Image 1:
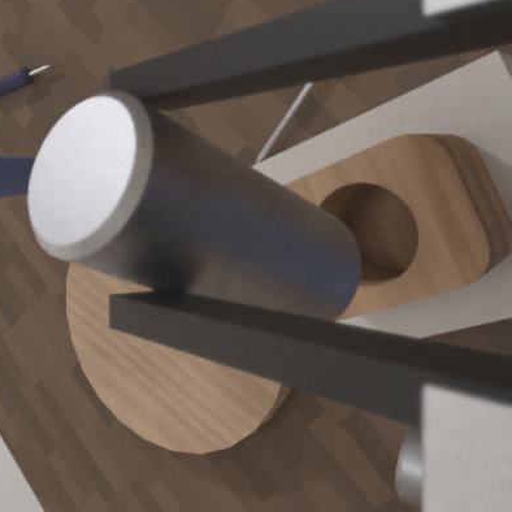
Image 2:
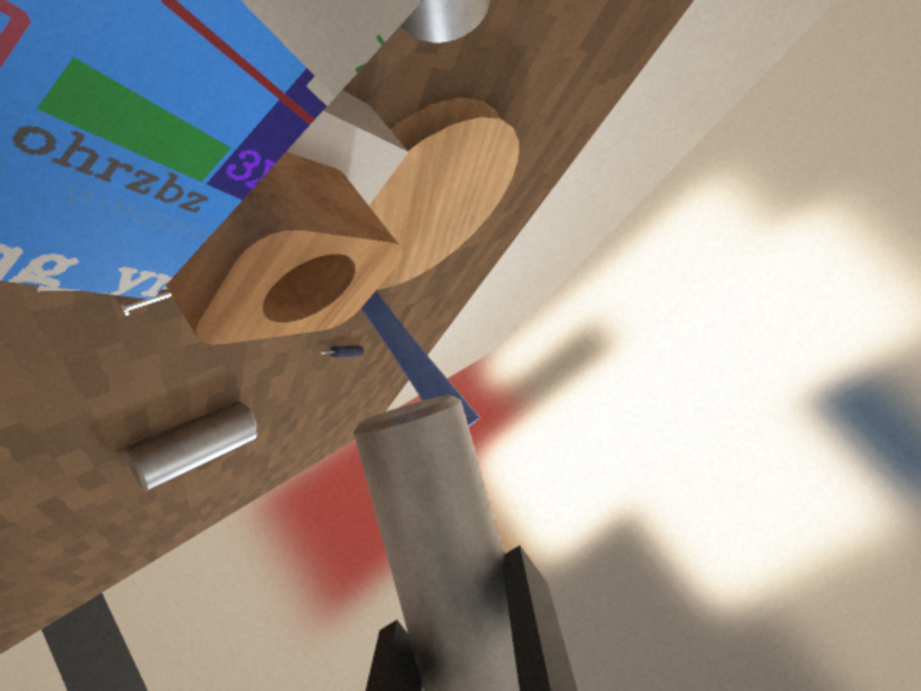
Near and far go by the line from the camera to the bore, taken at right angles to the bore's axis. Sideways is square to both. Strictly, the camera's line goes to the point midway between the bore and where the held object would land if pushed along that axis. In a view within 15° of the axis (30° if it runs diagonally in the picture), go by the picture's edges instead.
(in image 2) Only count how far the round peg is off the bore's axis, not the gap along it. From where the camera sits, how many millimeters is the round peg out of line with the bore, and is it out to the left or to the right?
2 mm, to the right
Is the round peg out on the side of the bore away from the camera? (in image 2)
No
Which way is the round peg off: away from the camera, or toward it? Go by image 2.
toward
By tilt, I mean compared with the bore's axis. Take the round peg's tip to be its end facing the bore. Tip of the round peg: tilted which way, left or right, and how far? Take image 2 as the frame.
19° to the right
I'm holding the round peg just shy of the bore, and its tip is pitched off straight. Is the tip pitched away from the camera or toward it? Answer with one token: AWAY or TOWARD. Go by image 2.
TOWARD
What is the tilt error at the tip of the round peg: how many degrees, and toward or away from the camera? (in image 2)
14° toward the camera
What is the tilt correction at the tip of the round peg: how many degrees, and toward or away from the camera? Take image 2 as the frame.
14° away from the camera
